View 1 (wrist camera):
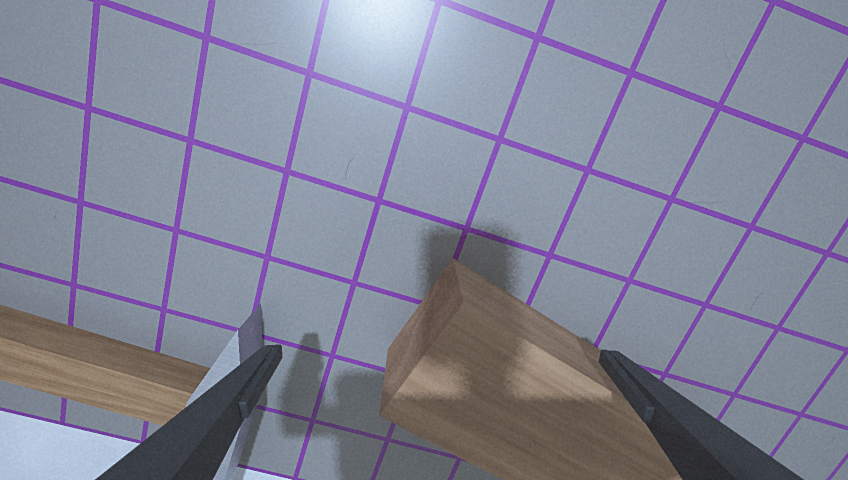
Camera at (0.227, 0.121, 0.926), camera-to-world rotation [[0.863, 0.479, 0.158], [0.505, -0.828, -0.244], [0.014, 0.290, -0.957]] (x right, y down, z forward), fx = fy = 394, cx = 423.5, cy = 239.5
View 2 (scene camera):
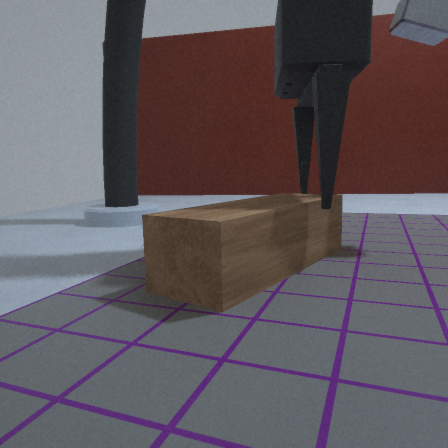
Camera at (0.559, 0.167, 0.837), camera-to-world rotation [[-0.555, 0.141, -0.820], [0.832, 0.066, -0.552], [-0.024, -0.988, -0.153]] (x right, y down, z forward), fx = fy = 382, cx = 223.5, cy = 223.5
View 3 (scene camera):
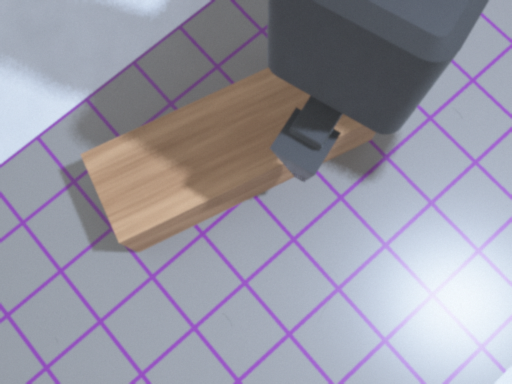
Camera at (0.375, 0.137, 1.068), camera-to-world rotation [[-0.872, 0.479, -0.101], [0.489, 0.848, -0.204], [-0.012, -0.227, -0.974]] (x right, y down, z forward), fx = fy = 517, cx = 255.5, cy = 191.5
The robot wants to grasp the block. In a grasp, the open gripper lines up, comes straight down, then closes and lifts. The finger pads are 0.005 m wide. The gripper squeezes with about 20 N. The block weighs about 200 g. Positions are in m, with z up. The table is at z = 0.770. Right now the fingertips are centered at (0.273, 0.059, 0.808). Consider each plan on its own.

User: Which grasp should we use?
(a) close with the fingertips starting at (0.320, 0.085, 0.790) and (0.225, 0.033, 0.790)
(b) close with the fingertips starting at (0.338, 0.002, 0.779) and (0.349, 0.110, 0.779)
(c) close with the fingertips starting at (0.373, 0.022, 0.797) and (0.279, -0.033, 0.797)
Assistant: (b)

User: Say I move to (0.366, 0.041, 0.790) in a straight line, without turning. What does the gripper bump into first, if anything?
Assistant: The block

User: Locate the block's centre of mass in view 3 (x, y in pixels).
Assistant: (237, 146)

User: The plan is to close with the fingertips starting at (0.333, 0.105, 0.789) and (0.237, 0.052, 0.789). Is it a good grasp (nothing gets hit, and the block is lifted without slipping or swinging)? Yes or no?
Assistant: No

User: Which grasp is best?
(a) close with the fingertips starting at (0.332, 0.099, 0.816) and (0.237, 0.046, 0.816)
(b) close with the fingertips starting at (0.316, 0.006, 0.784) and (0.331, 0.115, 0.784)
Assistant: (b)

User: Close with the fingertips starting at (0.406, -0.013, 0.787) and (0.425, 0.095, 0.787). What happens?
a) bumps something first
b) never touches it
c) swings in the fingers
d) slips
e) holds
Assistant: e
